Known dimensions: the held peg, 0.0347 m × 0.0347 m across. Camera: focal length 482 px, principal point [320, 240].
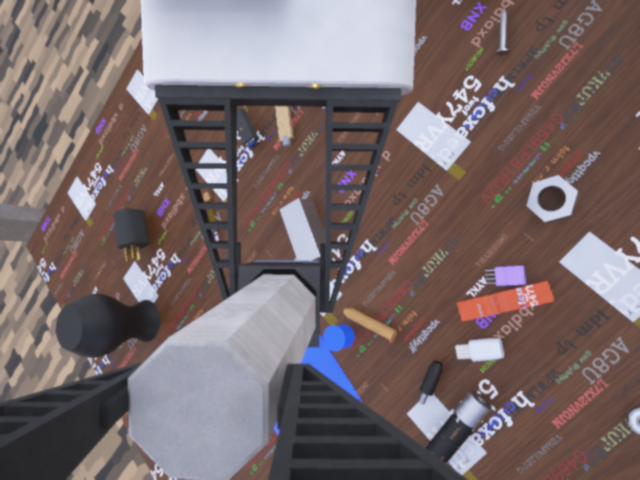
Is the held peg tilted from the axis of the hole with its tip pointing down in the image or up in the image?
up
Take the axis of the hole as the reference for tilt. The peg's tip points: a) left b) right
b
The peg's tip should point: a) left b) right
a
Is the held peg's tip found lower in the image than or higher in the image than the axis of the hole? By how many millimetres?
0.8 mm lower
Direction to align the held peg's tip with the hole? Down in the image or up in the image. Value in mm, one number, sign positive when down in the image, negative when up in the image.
-0.8
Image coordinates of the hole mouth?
[278, 306]
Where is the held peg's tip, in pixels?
[279, 310]
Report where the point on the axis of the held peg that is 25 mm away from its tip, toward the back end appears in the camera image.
[268, 323]
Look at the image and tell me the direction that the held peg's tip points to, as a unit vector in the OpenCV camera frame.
[0.09, -0.07, 0.99]
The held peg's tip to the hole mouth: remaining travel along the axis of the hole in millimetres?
Unclear when looking along the axis: roughly 0 to 15 mm. A side view would settle it.
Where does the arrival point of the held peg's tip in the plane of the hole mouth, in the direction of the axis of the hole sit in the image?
[280, 308]
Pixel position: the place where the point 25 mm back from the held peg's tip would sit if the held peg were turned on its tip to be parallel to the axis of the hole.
[275, 318]
